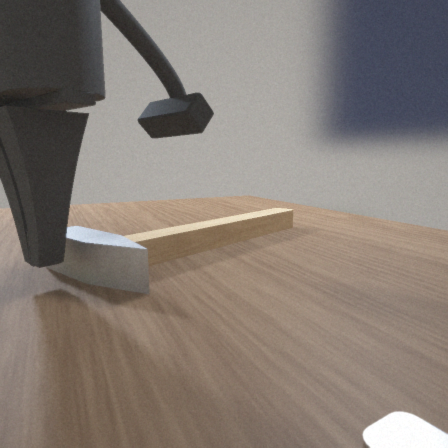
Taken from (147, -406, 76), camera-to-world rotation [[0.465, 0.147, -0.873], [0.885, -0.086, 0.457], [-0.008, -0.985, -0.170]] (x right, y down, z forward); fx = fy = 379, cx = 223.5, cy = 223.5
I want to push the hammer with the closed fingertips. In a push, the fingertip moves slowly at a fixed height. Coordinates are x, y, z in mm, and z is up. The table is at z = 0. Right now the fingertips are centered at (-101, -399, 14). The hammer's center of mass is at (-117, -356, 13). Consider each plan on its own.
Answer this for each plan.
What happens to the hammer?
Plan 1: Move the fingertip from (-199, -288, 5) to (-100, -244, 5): It slides, and turns clockwise by about 40° (seen from above).
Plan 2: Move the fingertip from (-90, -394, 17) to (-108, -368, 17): It slides along with almost no turn.
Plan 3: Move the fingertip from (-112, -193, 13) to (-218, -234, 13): It slides, and turns counterclockwise by about 25° (seen from above).
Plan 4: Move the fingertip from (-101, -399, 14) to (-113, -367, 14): It slides along with almost no turn.
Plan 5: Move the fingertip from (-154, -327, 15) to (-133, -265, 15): It slides, and turns clockwise by about 20° (seen from above).
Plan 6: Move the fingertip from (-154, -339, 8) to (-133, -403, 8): It slides, and turns counterclockwise by about 35° (seen from above).
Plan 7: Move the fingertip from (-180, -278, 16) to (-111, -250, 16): It slides, and turns clockwise by about 30° (seen from above).
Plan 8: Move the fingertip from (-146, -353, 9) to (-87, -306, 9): It slides, and turns clockwise by about 50° (seen from above).
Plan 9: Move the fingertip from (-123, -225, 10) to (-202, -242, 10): It slides, and turns counterclockwise by about 25° (seen from above).
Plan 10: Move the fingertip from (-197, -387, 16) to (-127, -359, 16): It slides along with almost no turn.
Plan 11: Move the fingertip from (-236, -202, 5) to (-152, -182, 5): It slides, and turns clockwise by about 15° (seen from above).
